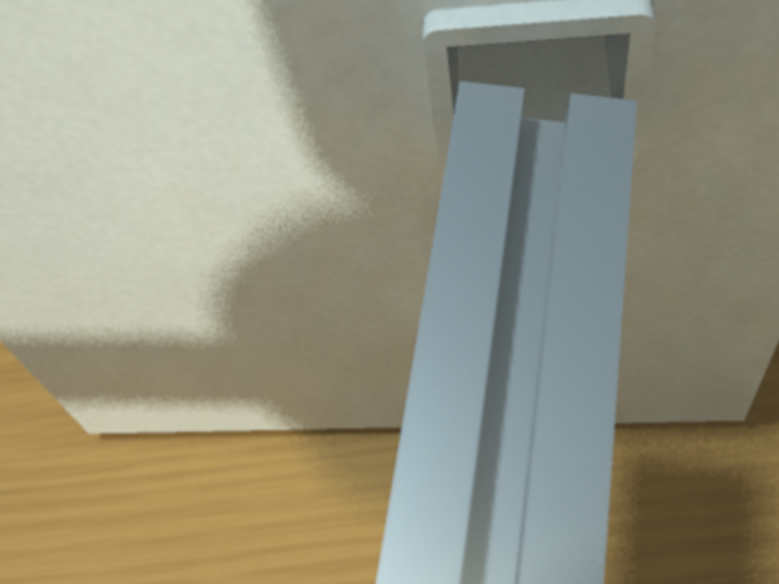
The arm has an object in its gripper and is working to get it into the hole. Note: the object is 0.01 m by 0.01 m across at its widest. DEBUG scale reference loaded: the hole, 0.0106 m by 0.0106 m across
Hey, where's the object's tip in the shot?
x=538, y=141

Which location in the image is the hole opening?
x=537, y=102

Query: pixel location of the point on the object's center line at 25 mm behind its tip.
x=488, y=550

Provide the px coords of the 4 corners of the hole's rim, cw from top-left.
x=446, y=46, x=630, y=33, x=617, y=152, x=458, y=161

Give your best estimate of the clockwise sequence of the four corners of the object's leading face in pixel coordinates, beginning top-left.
x=459, y=81, x=636, y=100, x=606, y=193, x=454, y=175

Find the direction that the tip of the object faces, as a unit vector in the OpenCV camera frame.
[0.17, -0.89, 0.42]

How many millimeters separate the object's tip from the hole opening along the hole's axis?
3 mm

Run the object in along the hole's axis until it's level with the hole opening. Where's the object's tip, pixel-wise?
x=535, y=105

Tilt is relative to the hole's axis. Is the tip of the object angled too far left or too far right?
Too far right

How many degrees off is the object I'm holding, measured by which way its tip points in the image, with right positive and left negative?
9°

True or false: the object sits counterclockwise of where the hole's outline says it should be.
False.

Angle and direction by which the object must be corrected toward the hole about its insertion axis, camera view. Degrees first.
6° counterclockwise

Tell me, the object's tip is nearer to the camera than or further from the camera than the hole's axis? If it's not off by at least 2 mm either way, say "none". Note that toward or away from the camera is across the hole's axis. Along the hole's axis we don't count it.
none

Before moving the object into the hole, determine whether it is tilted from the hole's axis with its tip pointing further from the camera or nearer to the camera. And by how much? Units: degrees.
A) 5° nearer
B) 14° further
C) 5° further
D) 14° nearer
A
